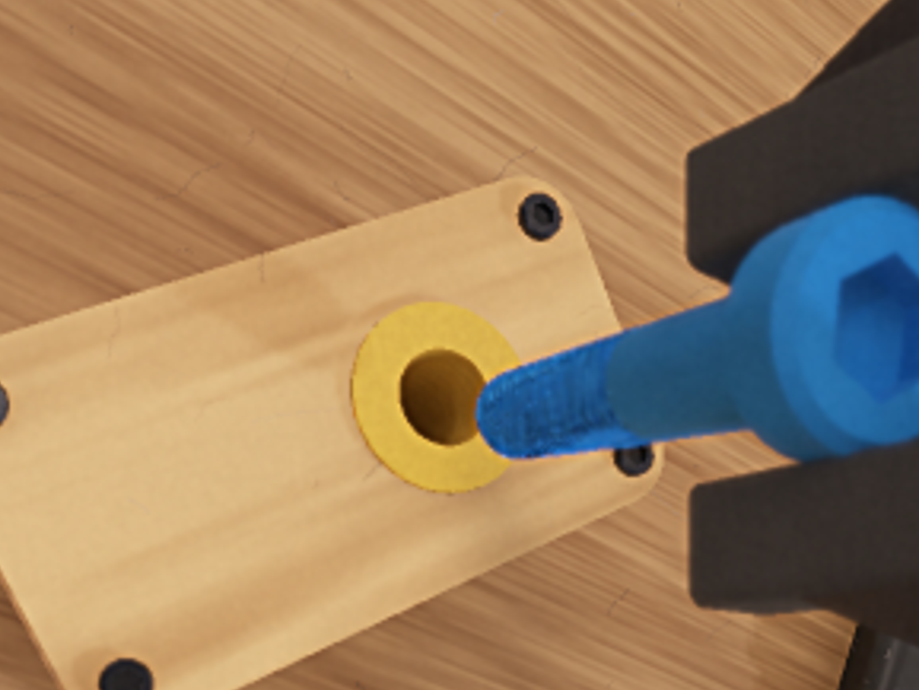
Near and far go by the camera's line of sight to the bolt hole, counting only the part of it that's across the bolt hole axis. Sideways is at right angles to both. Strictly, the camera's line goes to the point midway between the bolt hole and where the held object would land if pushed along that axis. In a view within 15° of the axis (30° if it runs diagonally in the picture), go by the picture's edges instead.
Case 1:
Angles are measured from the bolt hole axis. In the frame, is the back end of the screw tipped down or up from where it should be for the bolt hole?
down
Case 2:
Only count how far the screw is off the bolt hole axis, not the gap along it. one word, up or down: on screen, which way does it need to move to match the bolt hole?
up
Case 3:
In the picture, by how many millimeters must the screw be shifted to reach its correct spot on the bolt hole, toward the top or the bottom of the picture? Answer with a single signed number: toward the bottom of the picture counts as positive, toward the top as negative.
-6 mm
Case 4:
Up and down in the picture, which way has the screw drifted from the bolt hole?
Down
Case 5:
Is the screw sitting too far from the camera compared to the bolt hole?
Yes
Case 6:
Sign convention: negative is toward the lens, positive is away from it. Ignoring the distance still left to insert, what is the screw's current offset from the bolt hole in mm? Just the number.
2
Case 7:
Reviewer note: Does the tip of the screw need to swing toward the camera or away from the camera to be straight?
The tip needs to swing 6° toward the camera.
